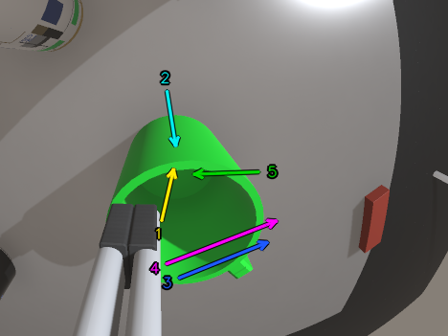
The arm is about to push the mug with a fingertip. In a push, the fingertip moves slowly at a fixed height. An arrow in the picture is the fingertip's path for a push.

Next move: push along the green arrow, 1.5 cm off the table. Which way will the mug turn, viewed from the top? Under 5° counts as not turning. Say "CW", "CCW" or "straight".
straight
